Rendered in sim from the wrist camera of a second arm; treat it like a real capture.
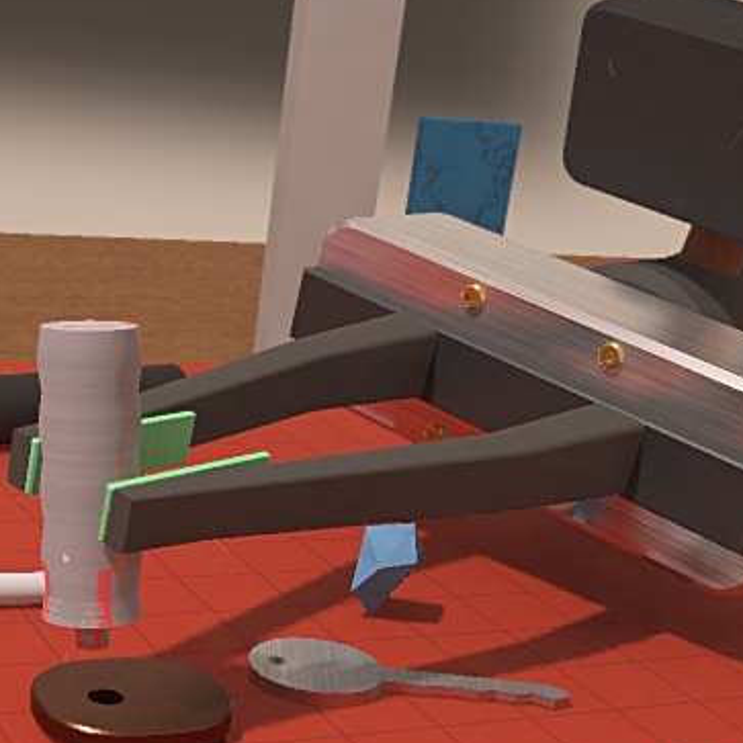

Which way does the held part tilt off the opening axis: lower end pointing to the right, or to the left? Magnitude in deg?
5 degrees right
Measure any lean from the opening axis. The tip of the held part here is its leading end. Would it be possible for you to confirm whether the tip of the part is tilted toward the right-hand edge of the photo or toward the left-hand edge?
It is tilted toward the right-hand edge.
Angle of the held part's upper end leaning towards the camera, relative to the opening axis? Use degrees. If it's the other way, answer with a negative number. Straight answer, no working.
-6
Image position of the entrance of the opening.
[105, 696]
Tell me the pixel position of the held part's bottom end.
[92, 645]
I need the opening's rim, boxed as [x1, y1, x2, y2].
[87, 689, 123, 704]
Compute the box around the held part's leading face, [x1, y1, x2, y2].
[75, 640, 109, 650]
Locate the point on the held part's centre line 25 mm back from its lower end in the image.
[91, 492]
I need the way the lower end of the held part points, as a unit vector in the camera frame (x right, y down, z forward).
[-0.01, 0.95, 0.30]
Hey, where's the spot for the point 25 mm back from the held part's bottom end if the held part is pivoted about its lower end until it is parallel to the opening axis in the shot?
[105, 496]
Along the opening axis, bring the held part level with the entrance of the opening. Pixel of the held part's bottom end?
[88, 695]
